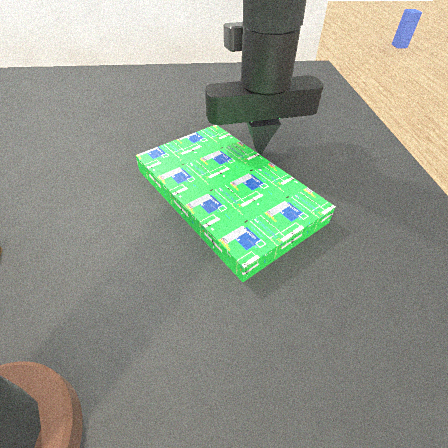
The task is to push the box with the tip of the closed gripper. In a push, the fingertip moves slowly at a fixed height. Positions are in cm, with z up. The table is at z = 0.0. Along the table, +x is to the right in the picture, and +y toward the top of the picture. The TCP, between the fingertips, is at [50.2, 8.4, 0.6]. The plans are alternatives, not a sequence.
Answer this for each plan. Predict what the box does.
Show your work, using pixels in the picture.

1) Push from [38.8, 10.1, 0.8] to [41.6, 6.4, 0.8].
Center of mass: [226, 187]
Path: [171, 141] to [190, 157]
Looking along the push, its line passes 0.1 cm left of the center of mass.
That leaves almost no lever to turn it.
Answer: It slides along with almost no turn.

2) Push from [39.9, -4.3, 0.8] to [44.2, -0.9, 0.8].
Center of mass: [226, 187]
Path: [165, 220] to [209, 198]
The line of the push goes through the center of mass.
That leaves almost no lever to turn it.
Answer: It slides along with almost no turn.

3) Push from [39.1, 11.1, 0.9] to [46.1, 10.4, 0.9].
Center of mass: [226, 187]
Path: [174, 136] to [226, 140]
Looking along the push, its line passes 9.8 cm left of the center of mass.
Pushing on the left turns it clockwise.
Answer: It slides, and turns clockwise by about 20° (seen from above).

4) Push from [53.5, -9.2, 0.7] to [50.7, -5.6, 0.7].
Center of mass: [226, 187]
Path: [311, 263] to [275, 232]
The line of the push goes through the center of mass.
That leaves almost no lever to turn it.
Answer: It slides along with almost no turn.

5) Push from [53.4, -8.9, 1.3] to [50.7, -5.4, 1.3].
Center of mass: [226, 187]
Path: [311, 255] to [276, 226]
Looking along the push, its line passes 0.1 cm right of the center of mass.
That leaves almost no lever to turn it.
Answer: It slides along with almost no turn.
